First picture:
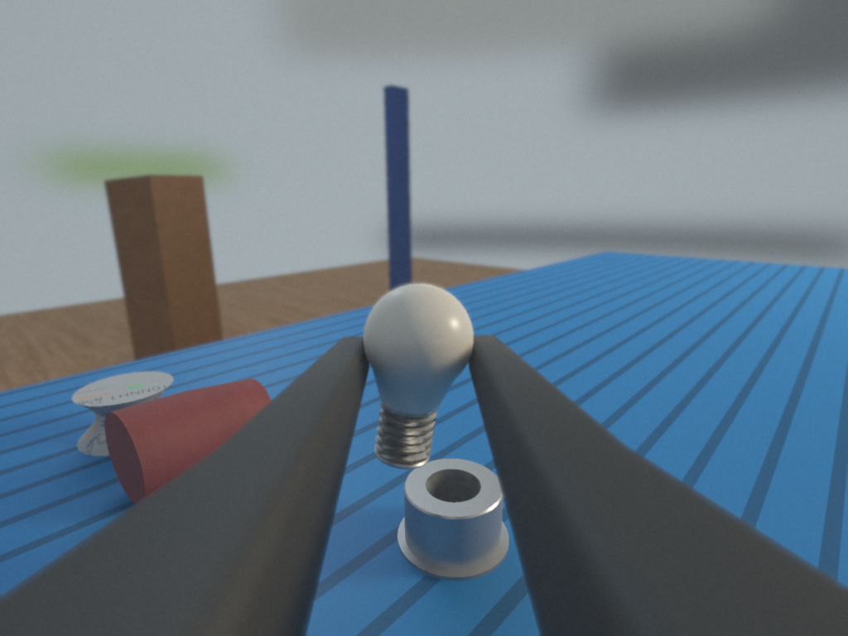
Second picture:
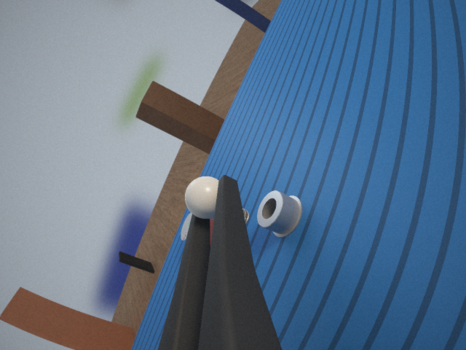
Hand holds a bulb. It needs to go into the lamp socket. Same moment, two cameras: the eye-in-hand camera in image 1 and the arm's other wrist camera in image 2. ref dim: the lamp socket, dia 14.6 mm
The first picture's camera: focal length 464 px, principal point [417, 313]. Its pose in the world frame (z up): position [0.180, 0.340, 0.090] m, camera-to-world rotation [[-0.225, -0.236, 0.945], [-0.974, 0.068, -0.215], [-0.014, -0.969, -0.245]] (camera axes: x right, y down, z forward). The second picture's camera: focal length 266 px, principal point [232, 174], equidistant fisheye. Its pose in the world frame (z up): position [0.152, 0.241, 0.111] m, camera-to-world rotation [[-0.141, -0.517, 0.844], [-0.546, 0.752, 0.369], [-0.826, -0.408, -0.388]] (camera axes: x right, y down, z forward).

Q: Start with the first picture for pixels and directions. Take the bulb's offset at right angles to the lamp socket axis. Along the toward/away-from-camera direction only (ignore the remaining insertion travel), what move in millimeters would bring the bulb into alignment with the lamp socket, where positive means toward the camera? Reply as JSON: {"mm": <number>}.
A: {"mm": -7}

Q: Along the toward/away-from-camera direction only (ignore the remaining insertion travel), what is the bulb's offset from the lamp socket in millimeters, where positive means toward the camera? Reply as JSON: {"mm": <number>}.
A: {"mm": 7}

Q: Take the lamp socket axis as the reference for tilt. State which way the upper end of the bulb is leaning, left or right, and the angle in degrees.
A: Right, 9 degrees

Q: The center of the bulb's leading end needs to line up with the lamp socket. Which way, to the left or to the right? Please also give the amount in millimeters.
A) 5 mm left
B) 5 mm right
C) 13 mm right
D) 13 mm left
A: C

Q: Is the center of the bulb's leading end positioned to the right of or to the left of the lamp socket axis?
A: left

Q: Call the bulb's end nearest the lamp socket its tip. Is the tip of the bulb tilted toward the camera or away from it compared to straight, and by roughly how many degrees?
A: Toward the camera, 3°
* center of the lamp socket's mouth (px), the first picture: [453, 484]
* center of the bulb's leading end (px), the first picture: [401, 455]
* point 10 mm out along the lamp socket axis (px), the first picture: [453, 450]
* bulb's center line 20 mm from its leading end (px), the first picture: [412, 377]
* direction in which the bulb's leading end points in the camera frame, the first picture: [-0.14, 0.97, 0.20]
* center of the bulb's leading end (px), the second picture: [242, 220]
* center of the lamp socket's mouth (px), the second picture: [269, 208]
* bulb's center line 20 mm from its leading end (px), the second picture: [218, 205]
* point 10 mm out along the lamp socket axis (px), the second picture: [257, 203]
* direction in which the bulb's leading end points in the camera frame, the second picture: [0.73, 0.53, 0.43]
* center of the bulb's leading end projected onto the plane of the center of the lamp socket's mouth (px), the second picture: [257, 226]
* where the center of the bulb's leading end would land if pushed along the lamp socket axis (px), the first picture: [403, 500]
